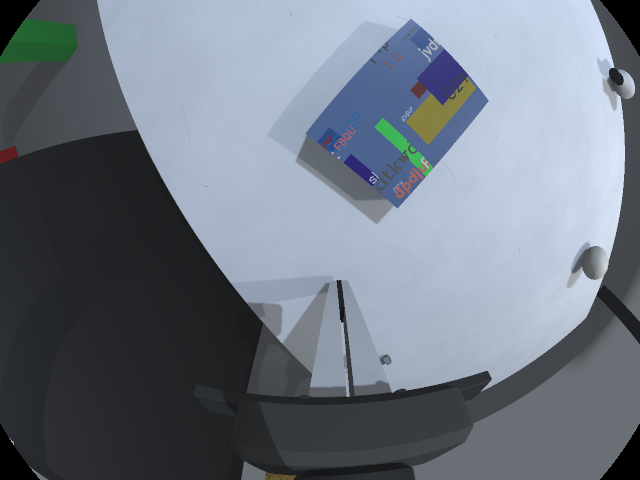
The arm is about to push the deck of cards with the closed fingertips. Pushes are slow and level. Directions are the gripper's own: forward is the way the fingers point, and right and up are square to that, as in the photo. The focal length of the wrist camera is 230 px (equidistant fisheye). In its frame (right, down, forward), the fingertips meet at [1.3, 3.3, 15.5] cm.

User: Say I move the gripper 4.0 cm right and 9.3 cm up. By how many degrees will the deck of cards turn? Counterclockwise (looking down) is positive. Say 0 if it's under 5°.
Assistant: 20
